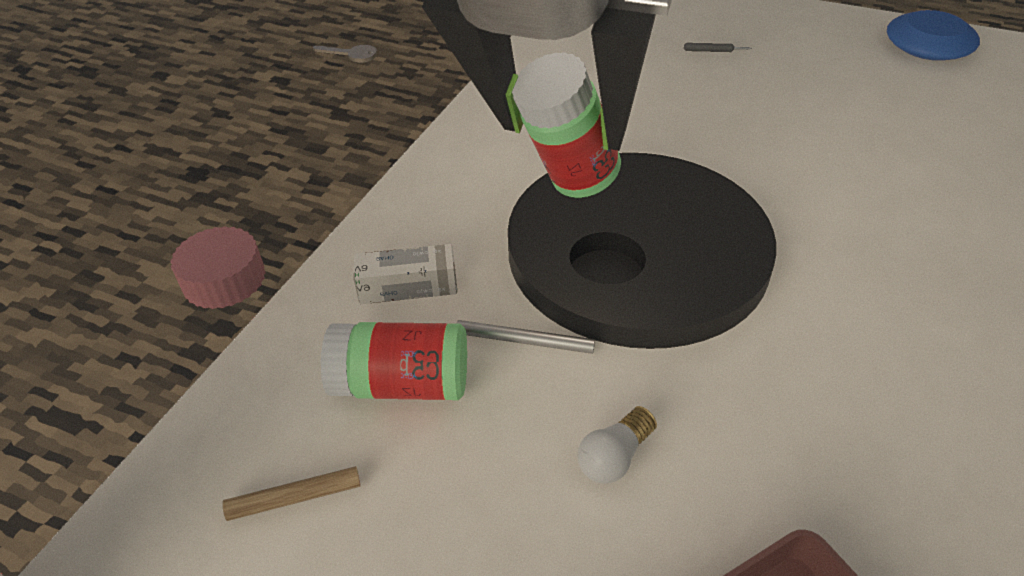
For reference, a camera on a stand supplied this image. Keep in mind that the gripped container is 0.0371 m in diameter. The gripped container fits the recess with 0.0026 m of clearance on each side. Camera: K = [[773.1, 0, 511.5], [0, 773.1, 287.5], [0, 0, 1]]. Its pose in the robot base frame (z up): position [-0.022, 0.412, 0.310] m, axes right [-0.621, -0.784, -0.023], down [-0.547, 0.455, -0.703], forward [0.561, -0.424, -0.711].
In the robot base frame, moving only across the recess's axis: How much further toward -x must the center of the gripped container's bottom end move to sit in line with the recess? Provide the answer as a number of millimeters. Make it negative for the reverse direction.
+17
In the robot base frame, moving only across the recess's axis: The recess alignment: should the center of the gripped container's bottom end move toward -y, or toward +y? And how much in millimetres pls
-y, 3 mm
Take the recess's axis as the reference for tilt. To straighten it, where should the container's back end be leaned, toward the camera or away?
It should be leaned away from the camera.
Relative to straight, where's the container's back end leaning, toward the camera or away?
It's leaning toward the camera.
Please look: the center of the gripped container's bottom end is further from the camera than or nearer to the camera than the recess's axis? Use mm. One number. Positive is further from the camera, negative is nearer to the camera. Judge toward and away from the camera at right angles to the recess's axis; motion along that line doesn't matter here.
+10
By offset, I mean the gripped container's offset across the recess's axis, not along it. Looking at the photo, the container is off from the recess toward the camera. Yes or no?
No
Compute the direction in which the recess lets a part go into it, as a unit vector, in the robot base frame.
[0.00, 0.00, -1.00]
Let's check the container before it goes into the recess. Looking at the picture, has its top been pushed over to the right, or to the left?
Left
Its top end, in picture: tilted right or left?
left
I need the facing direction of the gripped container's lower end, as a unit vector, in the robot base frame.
[-0.05, -0.37, -0.93]
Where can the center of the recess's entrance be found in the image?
[607, 257]
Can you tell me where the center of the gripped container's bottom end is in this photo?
[586, 170]
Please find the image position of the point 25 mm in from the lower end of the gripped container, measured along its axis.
[573, 139]
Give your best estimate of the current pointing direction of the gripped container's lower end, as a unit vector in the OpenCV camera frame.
[0.34, 0.51, 0.79]
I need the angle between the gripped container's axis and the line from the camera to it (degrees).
42.8 deg
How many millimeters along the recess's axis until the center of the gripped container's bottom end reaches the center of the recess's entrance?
51 mm
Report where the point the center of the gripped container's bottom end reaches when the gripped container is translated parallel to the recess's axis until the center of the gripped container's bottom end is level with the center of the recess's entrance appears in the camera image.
[582, 243]
